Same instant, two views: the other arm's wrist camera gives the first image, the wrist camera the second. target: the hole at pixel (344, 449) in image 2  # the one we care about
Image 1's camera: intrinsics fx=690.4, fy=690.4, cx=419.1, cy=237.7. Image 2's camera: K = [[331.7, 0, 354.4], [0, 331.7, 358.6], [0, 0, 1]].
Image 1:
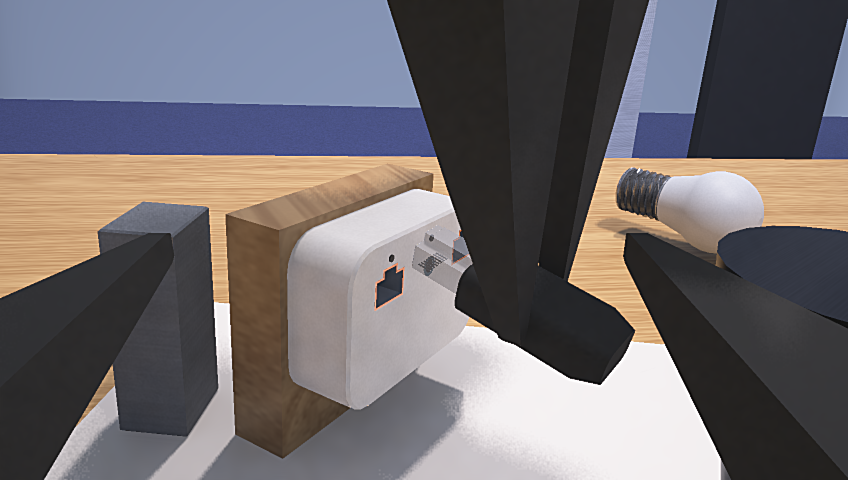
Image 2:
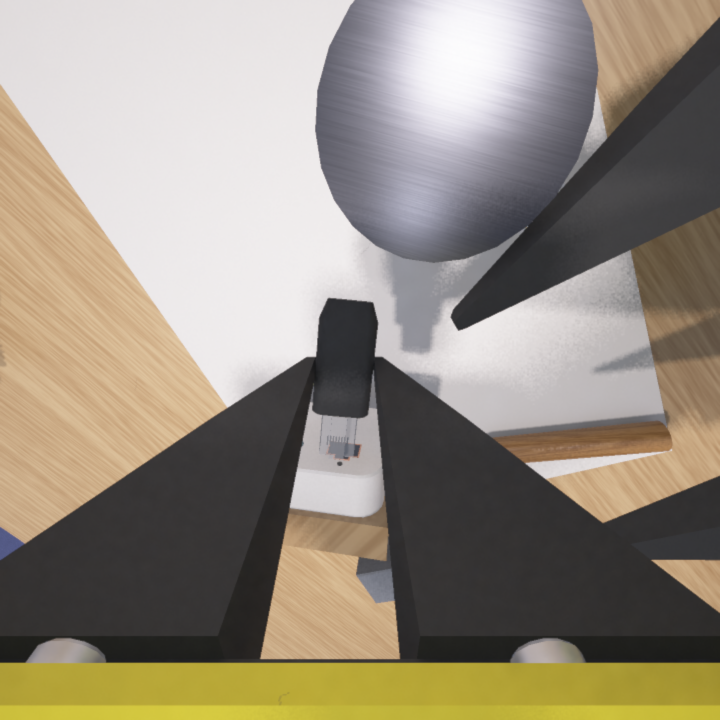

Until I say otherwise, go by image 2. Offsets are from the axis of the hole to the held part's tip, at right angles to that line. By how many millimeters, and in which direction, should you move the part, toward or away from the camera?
14.1 mm away from the camera

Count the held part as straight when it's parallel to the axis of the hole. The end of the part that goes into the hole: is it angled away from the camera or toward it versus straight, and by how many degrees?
Toward the camera, 12°

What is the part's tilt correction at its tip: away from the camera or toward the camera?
The tip needs 12° away from the camera.

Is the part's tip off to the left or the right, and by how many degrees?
The left, 6°

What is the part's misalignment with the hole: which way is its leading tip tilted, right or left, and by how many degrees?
Left, 6 degrees

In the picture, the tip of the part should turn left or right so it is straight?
right

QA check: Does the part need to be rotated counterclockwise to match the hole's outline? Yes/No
No

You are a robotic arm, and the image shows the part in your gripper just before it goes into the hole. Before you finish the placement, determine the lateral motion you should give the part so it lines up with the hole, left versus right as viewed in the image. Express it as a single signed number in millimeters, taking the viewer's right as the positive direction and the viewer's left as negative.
+2.8 mm

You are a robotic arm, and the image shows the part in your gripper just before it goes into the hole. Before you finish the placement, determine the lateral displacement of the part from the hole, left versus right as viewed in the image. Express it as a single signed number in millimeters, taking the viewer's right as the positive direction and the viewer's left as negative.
-2.8 mm
